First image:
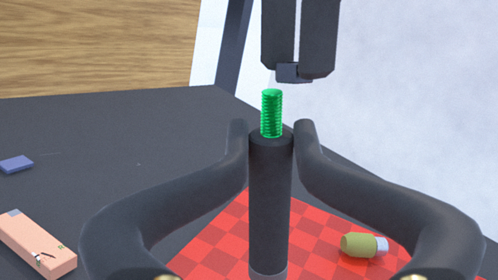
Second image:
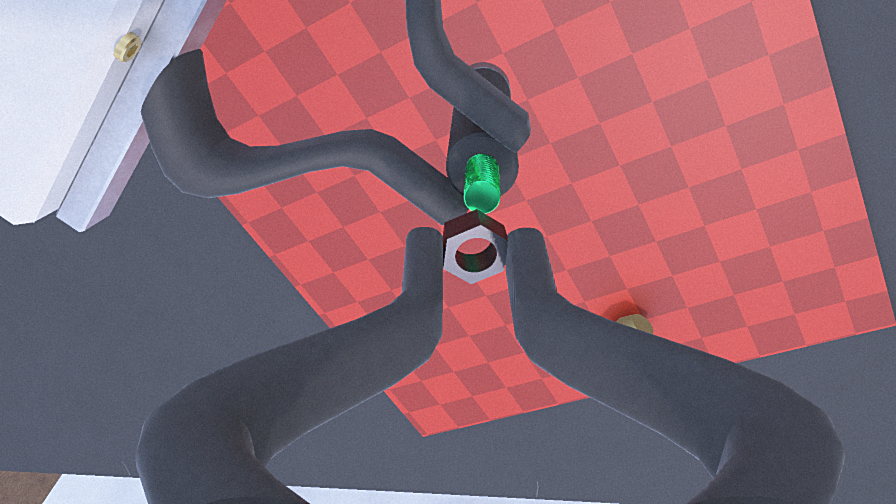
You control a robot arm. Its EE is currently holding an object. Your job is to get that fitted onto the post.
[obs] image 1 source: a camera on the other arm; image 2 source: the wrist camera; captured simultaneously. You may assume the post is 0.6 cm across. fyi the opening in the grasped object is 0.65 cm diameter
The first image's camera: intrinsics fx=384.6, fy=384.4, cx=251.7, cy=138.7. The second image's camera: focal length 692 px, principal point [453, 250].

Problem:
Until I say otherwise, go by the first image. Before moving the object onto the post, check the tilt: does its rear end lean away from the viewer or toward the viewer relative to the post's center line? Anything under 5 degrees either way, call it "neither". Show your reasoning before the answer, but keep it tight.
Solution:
Leading end at [293, 81]
10 mm back along its center line: [294, 43]
If it were straight, that would be at [295, 44]
The difference has a component of 1.4 px away from the viewer
At about 0.79 px/mm, that's 1.4 / 0.79 = 1.8 mm
Its rear end leans asin(1.8 / 10) = 10° that way, so its leading end points toward the viewer
So: Away
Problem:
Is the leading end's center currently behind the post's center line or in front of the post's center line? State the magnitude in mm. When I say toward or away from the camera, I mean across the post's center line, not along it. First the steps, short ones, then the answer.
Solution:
The first image: leading end at [293, 81], post at [272, 91]
The second image: leading end at [472, 237], post at [482, 197]
Let g be the gap along the axis, d the offset away from the first image's camera, and s the offset to the right in the first image
s ≈ 5.6 mm
In the first image it looks 2.6 mm out along the axis: 0.95 g + 0.31 d - 0.01 s = 2.6
In the second image it looks -1.6 mm across the axis (right is positive): 0.74 d - 0.67 s = -1.6
Solving: g = 1.8 mm, d = 2.9 mm
So: Behind, 2.9 mm
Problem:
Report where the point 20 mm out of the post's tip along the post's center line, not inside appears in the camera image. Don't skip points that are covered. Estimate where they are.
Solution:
[273, 12]
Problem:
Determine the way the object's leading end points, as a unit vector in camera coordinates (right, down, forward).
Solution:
[0.00, 0.96, 0.26]
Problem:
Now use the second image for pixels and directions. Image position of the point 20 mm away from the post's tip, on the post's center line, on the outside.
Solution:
[481, 258]
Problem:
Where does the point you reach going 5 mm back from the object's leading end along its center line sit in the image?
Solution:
[475, 255]
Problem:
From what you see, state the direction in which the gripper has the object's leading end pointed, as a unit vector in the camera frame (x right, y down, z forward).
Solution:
[-0.10, -0.56, 0.82]
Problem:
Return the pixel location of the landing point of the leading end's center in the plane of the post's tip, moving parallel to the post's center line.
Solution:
[472, 232]
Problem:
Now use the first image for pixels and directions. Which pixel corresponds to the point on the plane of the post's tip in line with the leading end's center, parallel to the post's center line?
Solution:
[293, 88]
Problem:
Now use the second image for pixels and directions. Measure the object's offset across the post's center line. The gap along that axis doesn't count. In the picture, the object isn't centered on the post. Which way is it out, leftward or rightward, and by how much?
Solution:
Leftward, 1.5 mm
